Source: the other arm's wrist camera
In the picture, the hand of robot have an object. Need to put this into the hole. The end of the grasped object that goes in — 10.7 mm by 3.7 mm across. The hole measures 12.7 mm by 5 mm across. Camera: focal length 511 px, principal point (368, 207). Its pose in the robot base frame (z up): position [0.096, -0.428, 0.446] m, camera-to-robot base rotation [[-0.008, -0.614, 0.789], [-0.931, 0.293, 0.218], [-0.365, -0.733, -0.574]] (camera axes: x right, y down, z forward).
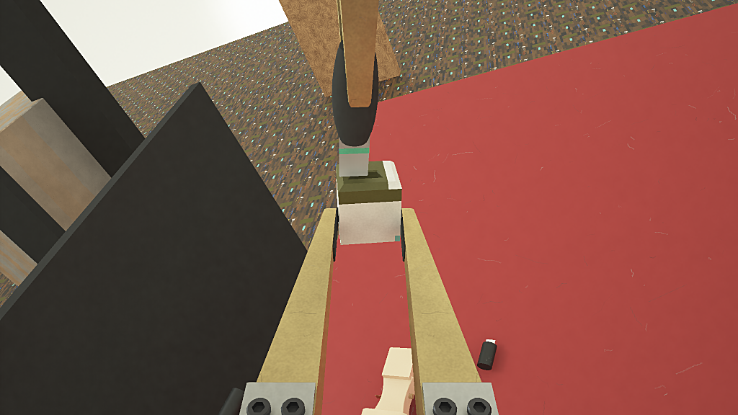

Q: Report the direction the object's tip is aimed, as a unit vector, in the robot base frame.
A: [0.21, 0.39, -0.89]

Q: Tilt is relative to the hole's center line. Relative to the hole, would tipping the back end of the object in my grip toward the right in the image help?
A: No

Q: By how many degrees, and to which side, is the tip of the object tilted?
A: 2° to the left

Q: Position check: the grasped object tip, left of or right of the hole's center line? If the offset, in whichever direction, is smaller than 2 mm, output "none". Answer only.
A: Left

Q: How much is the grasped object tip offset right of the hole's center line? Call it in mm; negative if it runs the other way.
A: -5

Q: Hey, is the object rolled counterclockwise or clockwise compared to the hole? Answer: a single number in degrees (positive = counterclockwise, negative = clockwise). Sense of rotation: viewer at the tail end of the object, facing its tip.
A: 0

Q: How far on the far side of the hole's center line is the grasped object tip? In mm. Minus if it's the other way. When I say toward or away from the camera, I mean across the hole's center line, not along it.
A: 0

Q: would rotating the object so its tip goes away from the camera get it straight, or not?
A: no

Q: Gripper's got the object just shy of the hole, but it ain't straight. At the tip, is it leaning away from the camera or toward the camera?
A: Away

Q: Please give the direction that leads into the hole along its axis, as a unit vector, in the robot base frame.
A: [-0.09, 0.36, -0.93]

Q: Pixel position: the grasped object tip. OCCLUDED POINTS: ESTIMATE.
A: (353, 172)

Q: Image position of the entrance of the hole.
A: (366, 174)

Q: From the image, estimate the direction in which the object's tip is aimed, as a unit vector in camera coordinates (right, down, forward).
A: [-0.04, 0.64, 0.77]

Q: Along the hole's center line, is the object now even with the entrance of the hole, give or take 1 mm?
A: Yes

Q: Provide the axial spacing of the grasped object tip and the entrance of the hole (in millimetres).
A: 1 mm

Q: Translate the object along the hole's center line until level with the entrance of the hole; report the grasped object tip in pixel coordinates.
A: (353, 175)
